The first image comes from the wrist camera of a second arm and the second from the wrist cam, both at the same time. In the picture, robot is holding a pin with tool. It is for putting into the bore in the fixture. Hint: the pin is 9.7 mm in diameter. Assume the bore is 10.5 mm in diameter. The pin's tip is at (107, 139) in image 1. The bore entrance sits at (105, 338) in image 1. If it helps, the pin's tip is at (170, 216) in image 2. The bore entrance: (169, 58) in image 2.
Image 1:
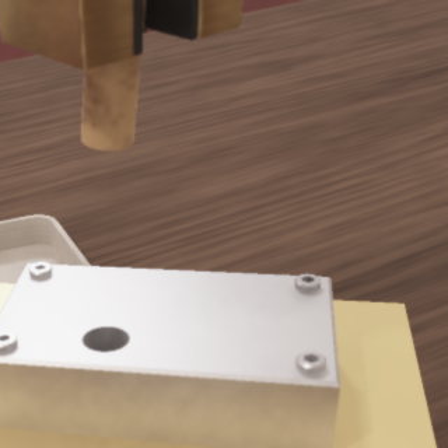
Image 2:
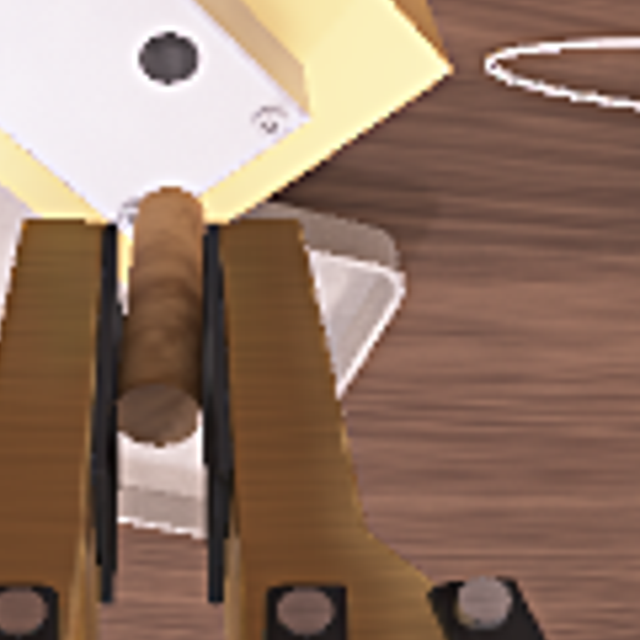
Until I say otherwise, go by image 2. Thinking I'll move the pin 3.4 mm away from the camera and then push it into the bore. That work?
Not yet. Tilt the pin's tail end 2° right and 6° away from the camera, pivoting on its tip. Then make that move, and slide it straight in.
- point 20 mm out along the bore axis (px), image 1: (101, 256)
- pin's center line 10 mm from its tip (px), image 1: (110, 85)
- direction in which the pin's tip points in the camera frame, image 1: [-0.03, 0.80, 0.59]
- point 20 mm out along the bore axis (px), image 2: (169, 128)
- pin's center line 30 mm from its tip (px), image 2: (161, 358)
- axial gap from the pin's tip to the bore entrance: 45.1 mm
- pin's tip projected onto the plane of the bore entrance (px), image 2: (169, 41)
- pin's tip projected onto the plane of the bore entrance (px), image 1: (116, 345)
